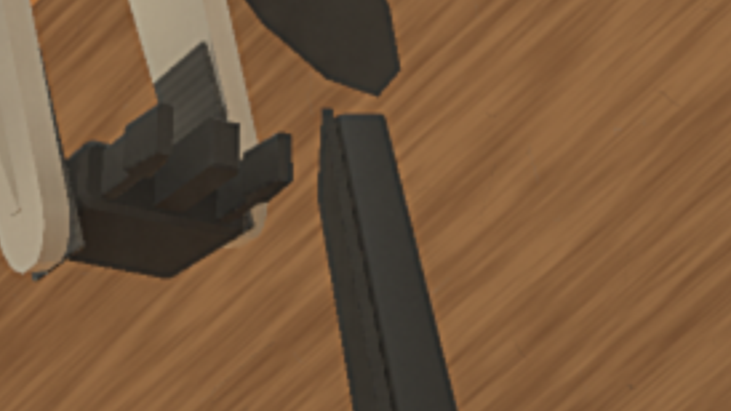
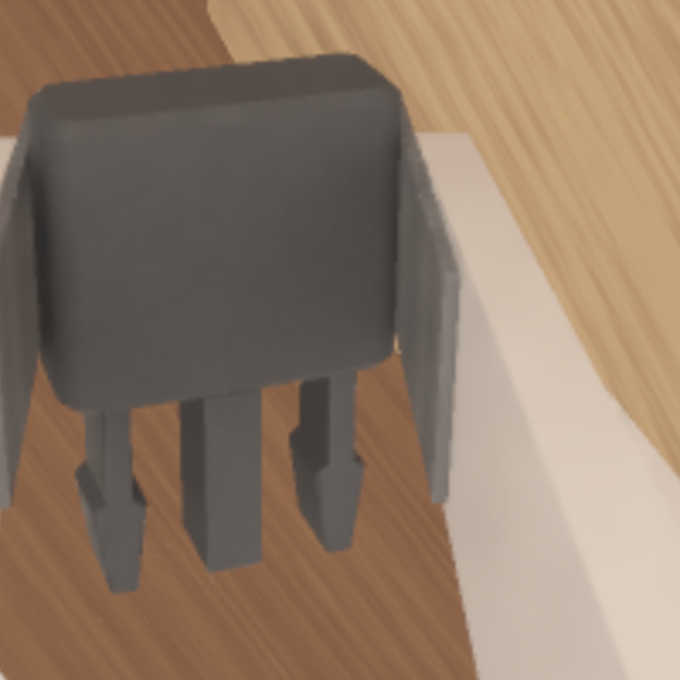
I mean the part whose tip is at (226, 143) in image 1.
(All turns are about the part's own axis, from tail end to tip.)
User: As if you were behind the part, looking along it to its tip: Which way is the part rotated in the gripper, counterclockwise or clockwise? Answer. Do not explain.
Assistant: counterclockwise
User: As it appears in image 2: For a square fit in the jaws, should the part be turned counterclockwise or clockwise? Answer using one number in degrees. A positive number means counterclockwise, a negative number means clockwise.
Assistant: -17
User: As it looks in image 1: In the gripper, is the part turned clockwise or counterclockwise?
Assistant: clockwise
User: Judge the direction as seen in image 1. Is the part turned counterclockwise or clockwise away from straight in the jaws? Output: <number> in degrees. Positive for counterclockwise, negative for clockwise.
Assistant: -17
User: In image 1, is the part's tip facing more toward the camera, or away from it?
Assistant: toward
